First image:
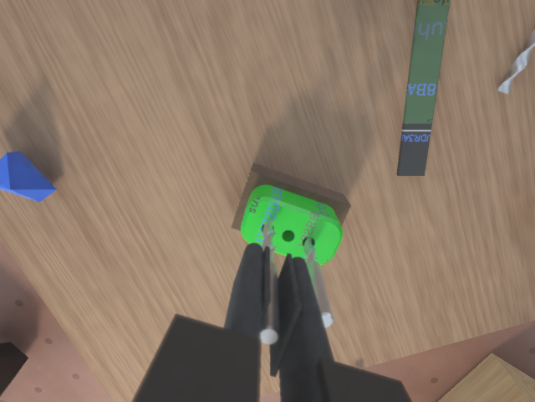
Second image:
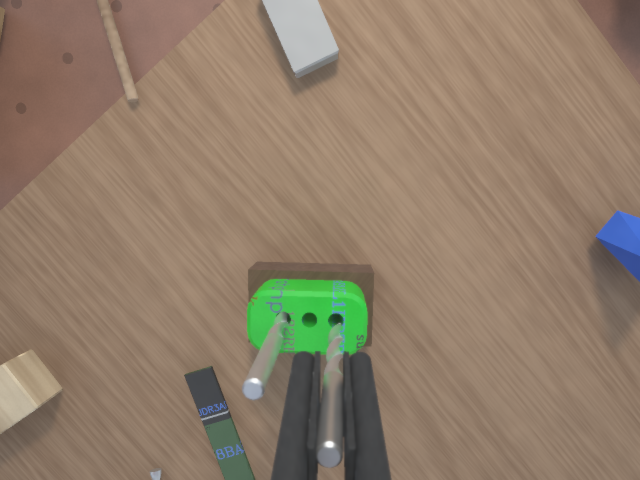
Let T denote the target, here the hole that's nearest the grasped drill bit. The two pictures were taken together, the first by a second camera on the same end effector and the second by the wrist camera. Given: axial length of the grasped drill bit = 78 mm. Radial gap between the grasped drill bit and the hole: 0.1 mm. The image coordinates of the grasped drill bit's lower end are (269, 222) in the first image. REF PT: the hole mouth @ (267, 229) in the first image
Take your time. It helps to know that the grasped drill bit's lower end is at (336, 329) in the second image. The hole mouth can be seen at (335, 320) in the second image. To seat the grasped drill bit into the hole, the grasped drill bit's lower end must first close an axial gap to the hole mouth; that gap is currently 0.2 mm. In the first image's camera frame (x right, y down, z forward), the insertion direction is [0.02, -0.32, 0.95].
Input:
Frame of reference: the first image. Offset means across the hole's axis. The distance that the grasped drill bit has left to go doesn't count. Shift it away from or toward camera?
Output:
Away
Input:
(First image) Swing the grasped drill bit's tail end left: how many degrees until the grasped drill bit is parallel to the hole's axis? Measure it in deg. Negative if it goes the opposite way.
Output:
1
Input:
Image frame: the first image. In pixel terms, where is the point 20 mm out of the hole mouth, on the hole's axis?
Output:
(266, 247)
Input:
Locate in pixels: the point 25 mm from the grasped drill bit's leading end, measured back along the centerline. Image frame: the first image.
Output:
(269, 245)
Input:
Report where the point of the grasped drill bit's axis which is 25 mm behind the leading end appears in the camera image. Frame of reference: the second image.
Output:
(334, 354)
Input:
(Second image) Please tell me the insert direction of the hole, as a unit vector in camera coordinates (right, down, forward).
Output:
[0.05, -0.13, 0.99]
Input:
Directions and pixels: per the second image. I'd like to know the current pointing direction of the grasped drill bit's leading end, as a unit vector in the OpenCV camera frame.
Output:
[0.06, -0.13, 0.99]
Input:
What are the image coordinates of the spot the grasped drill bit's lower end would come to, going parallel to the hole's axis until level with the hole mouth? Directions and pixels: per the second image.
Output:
(336, 329)
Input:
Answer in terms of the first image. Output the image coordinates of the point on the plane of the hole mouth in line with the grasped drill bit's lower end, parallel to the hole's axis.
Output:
(269, 222)
